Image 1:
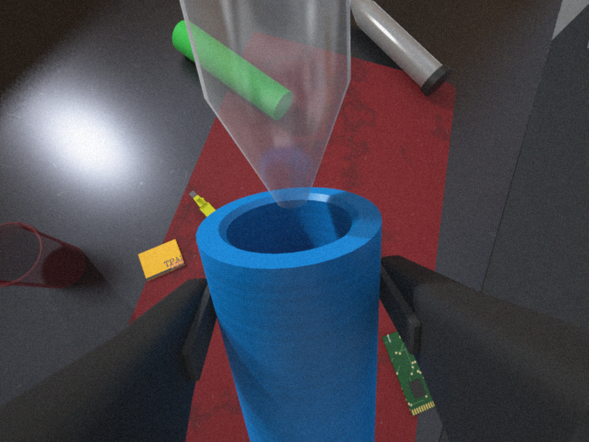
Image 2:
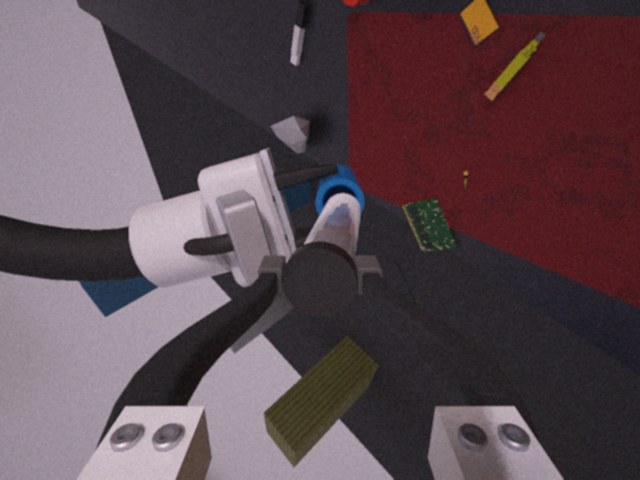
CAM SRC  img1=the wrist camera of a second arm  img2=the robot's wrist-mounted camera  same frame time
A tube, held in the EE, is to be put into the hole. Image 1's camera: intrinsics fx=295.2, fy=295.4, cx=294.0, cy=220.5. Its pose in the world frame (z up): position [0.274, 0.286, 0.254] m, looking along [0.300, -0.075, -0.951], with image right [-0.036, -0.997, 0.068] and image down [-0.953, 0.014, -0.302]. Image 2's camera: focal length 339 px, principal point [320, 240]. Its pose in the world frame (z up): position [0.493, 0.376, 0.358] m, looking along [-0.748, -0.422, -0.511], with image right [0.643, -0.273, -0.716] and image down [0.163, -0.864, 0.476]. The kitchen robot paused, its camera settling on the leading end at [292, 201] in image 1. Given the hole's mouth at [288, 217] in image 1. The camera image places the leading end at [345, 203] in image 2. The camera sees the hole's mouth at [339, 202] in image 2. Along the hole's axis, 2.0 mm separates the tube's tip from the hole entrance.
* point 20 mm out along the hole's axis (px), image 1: [277, 121]
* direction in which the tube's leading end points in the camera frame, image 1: [0.11, 0.85, 0.52]
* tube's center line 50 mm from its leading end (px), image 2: [339, 221]
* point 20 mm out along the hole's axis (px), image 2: [340, 209]
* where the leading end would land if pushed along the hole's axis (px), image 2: [345, 203]
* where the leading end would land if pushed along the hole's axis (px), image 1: [293, 209]

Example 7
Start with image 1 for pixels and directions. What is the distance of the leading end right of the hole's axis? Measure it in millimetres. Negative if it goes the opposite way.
1.3

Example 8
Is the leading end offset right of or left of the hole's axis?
right

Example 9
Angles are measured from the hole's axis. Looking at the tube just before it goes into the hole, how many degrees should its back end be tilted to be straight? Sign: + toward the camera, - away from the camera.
-6.5°

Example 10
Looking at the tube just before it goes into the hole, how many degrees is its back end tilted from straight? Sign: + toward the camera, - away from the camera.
+6.5°

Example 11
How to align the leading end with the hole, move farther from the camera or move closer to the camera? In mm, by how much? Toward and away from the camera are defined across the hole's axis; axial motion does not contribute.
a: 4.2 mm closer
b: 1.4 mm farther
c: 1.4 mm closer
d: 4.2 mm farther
a

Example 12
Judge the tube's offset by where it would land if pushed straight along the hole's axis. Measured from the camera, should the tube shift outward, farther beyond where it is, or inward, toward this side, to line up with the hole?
Inward

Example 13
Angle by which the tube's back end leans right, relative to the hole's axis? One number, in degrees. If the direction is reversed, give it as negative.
-1.4
